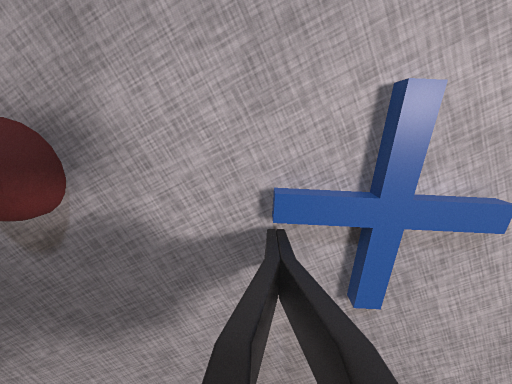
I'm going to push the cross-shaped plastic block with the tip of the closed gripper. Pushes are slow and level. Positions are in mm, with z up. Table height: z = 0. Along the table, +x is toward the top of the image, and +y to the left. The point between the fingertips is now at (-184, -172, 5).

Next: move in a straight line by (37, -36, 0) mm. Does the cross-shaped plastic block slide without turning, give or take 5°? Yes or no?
No

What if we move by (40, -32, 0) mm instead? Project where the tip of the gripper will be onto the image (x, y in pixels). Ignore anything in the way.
(339, 181)

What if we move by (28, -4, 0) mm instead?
(283, 202)

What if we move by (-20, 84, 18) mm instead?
(118, 297)

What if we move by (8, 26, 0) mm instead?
(230, 234)
